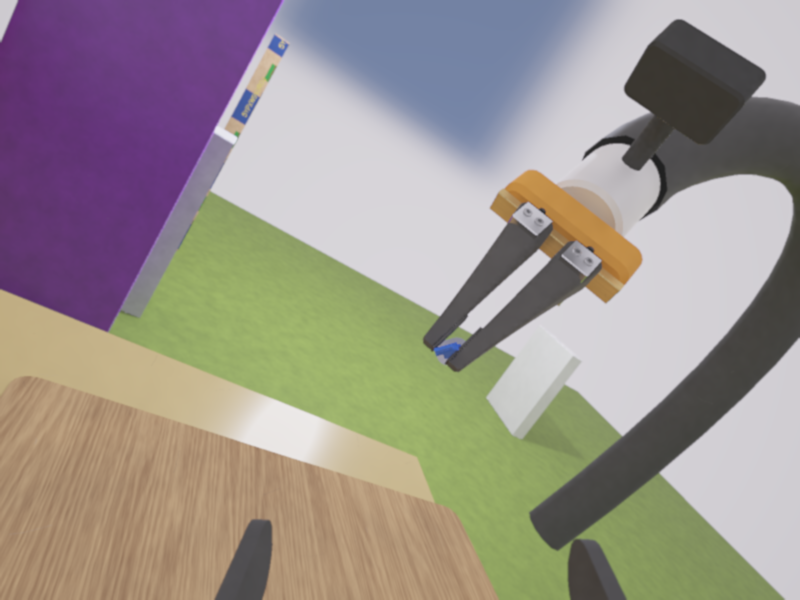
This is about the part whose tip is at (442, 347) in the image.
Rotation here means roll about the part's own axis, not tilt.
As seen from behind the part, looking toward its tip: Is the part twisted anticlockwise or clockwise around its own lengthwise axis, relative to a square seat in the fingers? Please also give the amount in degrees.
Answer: 32 degrees anticlockwise
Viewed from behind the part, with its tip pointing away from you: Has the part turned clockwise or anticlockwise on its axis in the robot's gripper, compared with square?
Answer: anticlockwise
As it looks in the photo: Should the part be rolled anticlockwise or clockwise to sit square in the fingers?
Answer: anticlockwise
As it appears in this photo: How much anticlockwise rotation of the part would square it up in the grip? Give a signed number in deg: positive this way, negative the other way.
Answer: +32
